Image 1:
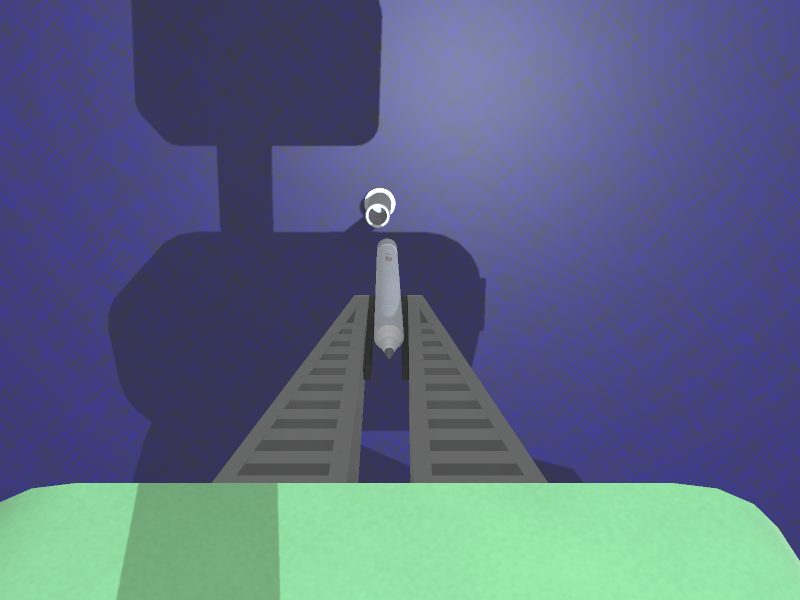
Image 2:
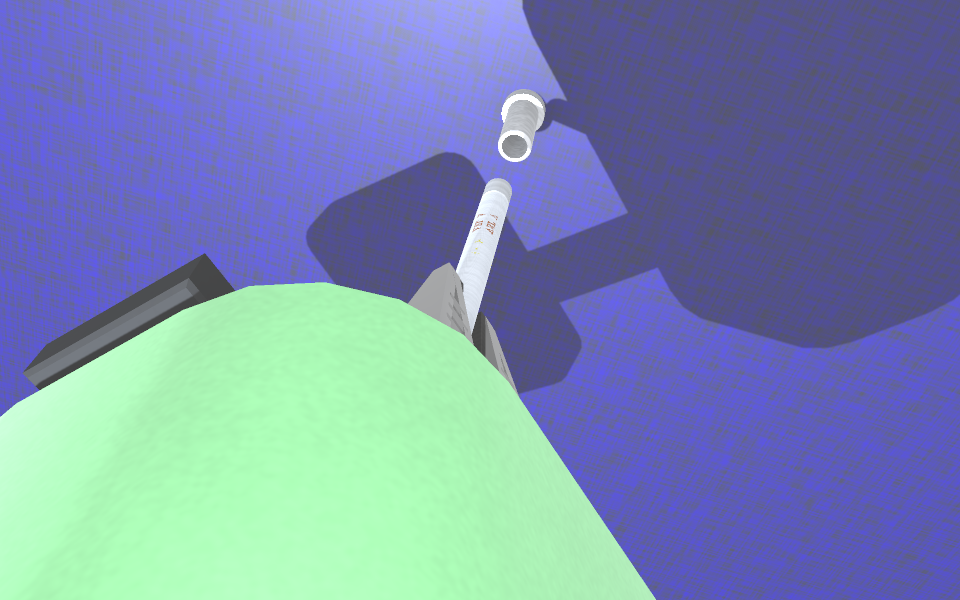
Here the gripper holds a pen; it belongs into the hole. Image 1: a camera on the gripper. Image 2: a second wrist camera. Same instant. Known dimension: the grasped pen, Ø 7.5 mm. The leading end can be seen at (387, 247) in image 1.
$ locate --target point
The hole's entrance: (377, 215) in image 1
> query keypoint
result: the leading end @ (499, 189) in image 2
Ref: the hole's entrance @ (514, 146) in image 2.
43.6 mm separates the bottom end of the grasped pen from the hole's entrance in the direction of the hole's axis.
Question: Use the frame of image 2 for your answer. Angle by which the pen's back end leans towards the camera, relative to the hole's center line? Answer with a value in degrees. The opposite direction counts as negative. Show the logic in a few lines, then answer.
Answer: If it were straight, the pen would be seen about 27° from end-on
It's seen about 26° from end-on
Its back end leans 27 - 26 = 1° nearer to the camera, so its leading end points further from the camera
=> 1

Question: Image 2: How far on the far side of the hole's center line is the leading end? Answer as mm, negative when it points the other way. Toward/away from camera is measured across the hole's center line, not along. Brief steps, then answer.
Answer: Image 2: leading end at (499, 189), hole at (514, 146)
Image 1: leading end at (387, 247), hole at (377, 215)
Let g be the gap along the axis, d the offset away from image 2's camera, and s the offset to the right in image 2
s ≈ -1.2 mm
In image 2 it looks 12.3 mm out along the axis: 0.4 g + 0.92 d = 12.3
In image 1 it looks 11.1 mm out along the axis: 0.21 g - 0.53 d + 0.82 s = 11.1
Solving: g = 43.5 mm, d = -5.6 mm
=> -5.6

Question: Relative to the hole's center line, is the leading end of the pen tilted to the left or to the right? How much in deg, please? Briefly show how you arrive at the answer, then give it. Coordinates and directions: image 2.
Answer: Leading end at (499, 189)
50 mm back along its center line: (470, 280)
If it were straight, that would be at (473, 285)
The difference has a component of 4.3 px to the left
At about 4.38 px/mm, that's 4.3 / 4.38 = 1.0 mm
Its back end leans asin(1.0 / 50) = 1° that way, so its leading end points to the right
=> 1 degree right
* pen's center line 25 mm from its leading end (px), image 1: (387, 266)
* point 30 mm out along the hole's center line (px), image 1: (374, 231)
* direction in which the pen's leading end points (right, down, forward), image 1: [-0.02, -0.33, 0.94]
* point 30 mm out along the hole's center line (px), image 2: (504, 187)
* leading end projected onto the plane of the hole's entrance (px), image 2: (515, 129)
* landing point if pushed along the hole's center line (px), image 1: (389, 222)
